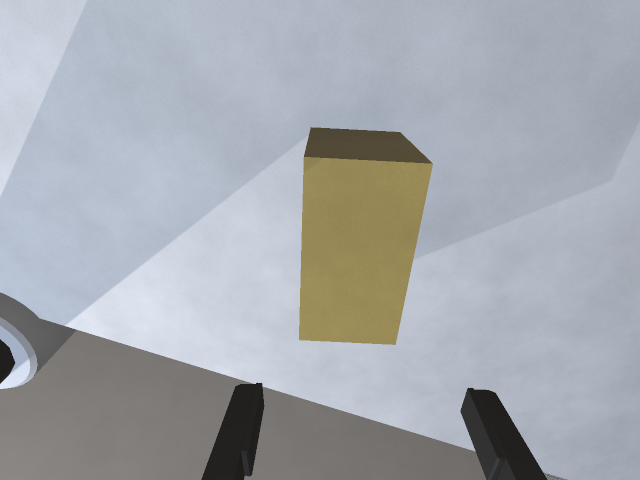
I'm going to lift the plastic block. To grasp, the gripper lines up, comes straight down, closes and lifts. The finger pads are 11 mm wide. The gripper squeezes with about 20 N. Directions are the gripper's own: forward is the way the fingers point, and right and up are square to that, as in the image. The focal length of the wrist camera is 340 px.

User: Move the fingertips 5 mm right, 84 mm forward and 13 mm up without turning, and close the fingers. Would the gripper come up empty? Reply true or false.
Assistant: false

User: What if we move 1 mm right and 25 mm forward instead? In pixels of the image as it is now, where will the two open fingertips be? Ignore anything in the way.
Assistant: (276, 335) and (440, 339)

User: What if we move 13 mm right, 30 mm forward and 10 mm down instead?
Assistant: (310, 346) and (464, 350)

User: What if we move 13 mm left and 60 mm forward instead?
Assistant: (256, 282) and (388, 285)

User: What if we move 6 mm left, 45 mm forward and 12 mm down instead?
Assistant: (268, 325) and (408, 328)

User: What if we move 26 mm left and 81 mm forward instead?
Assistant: (238, 258) and (357, 261)
